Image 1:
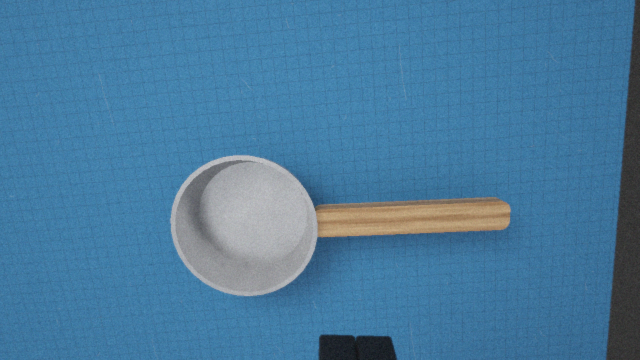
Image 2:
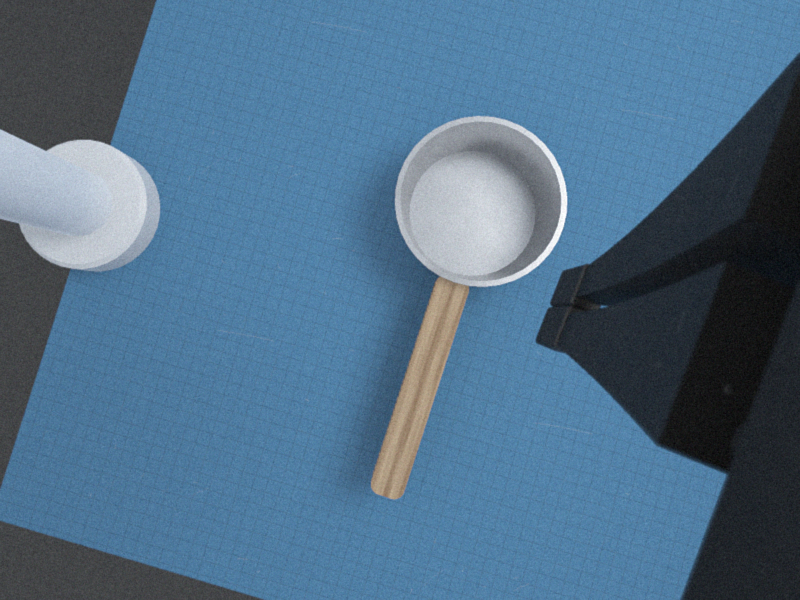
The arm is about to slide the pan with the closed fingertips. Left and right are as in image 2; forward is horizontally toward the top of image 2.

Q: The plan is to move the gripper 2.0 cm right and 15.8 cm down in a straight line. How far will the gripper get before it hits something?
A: All the way
